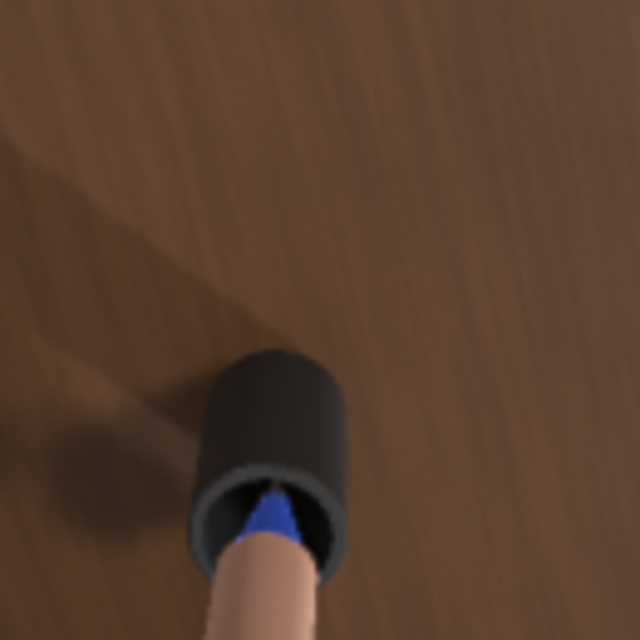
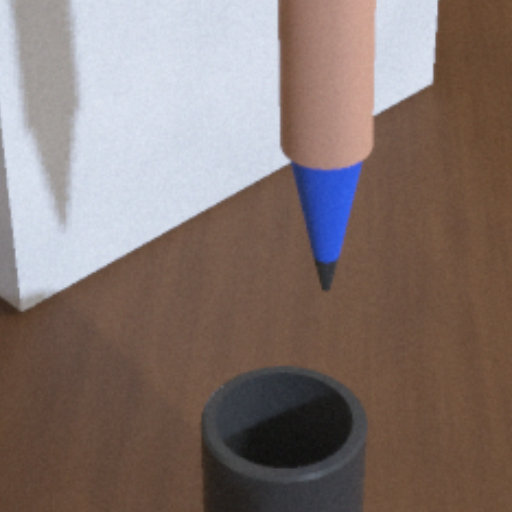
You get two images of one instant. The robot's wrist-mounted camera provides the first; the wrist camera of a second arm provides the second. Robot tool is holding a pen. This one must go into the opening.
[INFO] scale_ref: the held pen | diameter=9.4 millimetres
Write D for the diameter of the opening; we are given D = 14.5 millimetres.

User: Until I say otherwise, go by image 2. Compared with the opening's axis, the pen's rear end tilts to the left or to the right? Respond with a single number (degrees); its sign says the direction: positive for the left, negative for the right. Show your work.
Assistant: Leading end at (326, 288)
30 mm back along its center line: (326, 46)
If it were straight, that would be at (332, 47)
The difference has a component of 6.1 px to the left
At about 10.3 px/mm, that's 6.1 / 10.3 = 0.6 mm
Its rear end leans asin(0.6 / 30) = 1° that way, so its leading end points to the right
Answer: 1

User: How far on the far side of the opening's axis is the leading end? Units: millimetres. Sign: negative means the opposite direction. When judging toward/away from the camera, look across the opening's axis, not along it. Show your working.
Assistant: Image 2: leading end at (326, 288), opening at (283, 419)
Image 1: leading end at (276, 484), opening at (267, 537)
Let g be the gap along the axis, d the offset away from image 2's camera, and s the offset to the right in image 2
s ≈ 4.2 mm
In image 2 it looks 13.9 mm out along the axis: 0.73 g + 0.69 d - 0.01 s = 13.9
In image 1 it looks -5.5 mm out along the axis: 0.49 g - 0.83 d - 0.28 s = -5.5
Solving: g = 9.1 mm, d = 10.6 mm
Answer: 10.6

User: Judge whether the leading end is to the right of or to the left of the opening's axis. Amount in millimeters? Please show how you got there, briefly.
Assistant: Leading end at (326, 288), opening at (283, 419)
Gap along the axis ≈ 9.2 mm
Pushed straight in, it lands at (324, 353)
Its miss has a component of 39.0 px to the right
Scale that way ≈ 9.26 px/mm
Offset = 39.0 / 9.26 = 4.2 mm
Answer: 4.2 mm right

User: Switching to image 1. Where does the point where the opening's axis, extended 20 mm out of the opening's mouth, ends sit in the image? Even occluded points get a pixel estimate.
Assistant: (260, 634)

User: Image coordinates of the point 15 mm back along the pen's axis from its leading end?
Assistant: (268, 557)

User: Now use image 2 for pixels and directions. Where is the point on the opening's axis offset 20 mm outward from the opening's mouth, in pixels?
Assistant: (285, 269)

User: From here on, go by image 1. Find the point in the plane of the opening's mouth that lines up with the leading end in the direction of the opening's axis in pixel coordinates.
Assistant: (278, 444)
